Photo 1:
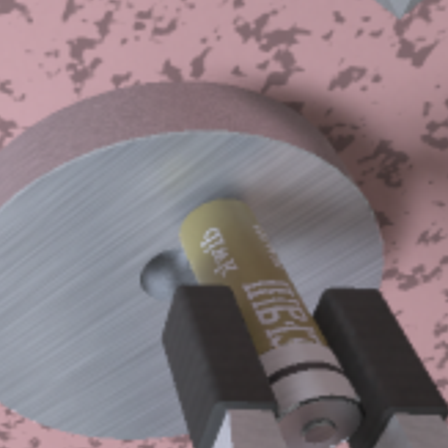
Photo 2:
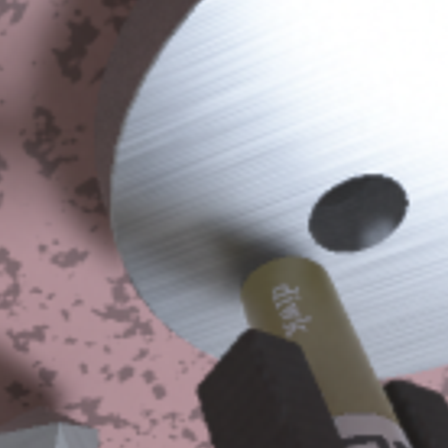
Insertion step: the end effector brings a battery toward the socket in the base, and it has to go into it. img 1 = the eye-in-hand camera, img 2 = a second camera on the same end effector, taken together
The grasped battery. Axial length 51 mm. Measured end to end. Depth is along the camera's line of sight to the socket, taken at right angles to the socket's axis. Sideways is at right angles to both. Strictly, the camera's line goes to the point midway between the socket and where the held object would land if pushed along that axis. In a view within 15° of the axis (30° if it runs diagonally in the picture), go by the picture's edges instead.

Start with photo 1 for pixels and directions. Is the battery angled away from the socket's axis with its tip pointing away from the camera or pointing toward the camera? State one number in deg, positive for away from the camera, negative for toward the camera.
-1.8
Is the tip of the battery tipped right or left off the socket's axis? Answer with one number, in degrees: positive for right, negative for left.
-3.0
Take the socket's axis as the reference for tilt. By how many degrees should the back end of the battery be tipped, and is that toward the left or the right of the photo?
3.0°, toward the left.
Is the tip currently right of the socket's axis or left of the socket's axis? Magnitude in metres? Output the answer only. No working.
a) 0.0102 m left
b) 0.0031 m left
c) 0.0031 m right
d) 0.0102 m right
d
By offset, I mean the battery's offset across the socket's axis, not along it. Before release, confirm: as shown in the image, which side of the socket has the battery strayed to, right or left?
Right
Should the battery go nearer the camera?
No
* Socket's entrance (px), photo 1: (176, 275)
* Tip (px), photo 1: (215, 226)
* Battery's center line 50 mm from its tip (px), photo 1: (316, 427)
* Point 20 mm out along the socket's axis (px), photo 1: (198, 342)
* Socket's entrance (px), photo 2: (357, 214)
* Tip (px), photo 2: (285, 290)
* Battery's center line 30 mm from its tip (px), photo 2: (332, 410)
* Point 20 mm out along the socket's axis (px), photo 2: (403, 288)
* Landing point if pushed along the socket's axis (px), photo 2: (279, 279)
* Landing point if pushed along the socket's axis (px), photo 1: (211, 217)
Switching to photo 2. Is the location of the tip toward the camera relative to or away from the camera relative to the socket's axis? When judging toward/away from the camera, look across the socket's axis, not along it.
Away
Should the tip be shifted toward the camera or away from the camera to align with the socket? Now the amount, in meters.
Toward, 0.0054 m
